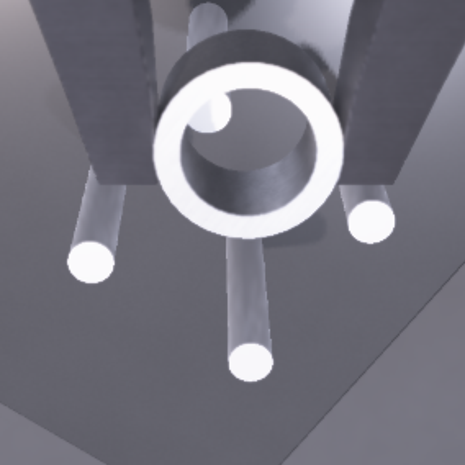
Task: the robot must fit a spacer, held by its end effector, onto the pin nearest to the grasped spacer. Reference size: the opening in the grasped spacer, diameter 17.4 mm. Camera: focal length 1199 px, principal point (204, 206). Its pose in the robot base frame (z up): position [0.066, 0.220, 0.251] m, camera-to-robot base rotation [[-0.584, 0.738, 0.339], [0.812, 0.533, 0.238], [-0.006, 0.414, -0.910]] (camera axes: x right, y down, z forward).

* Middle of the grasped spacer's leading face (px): (244, 112)
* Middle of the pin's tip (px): (207, 110)

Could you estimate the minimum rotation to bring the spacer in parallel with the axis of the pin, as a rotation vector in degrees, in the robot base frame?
[0, 0, 0]
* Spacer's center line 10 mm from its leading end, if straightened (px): (246, 138)
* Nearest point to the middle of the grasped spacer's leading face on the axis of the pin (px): (207, 110)
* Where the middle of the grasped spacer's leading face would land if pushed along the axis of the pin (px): (244, 111)
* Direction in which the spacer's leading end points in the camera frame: [0.00, -0.41, 0.91]
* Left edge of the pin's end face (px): (183, 111)

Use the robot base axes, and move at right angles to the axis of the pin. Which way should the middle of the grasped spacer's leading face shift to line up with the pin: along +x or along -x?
+x
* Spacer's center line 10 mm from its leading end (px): (247, 138)

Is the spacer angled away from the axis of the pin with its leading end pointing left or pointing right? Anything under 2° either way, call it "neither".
neither

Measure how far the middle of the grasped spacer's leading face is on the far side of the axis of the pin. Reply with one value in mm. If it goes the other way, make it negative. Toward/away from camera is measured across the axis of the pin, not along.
0.3

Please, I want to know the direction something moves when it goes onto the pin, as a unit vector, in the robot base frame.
[0.00, 0.00, -1.00]
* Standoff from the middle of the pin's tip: 0.2 mm
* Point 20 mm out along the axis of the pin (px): (206, 166)
